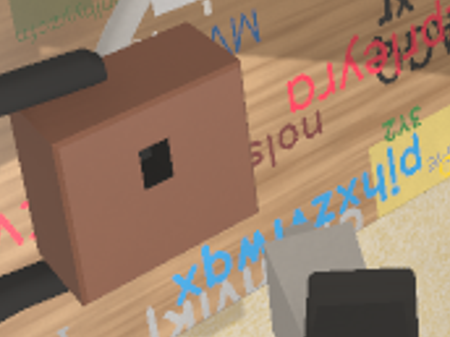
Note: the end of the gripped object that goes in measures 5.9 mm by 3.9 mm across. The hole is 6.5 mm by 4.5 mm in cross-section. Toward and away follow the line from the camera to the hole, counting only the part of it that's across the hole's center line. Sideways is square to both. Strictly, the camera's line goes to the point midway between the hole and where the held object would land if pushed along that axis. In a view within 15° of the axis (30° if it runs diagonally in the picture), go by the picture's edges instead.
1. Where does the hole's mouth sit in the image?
(156, 164)
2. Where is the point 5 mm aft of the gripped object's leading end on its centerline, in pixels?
(308, 268)
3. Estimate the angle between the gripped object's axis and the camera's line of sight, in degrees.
43 deg
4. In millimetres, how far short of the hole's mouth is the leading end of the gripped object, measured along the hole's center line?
28 mm
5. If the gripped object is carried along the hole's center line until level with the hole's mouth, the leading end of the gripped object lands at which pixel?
(184, 142)
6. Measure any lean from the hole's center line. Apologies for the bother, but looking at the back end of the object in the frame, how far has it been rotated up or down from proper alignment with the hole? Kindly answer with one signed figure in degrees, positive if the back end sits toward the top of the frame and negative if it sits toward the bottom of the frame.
-19°
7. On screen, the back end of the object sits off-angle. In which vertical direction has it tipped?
Down
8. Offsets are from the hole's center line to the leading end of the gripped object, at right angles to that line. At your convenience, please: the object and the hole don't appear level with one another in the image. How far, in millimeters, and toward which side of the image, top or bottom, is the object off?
Toward the top, 5 mm
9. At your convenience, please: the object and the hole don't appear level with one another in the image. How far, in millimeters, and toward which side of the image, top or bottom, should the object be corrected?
Toward the bottom, 5 mm
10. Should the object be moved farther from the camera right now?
No
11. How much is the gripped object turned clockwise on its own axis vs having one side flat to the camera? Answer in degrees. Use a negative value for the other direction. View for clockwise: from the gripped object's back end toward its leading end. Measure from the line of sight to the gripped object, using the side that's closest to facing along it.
12
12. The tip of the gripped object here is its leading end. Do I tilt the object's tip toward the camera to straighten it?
Yes.
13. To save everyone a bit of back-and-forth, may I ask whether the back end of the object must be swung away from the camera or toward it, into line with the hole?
Away
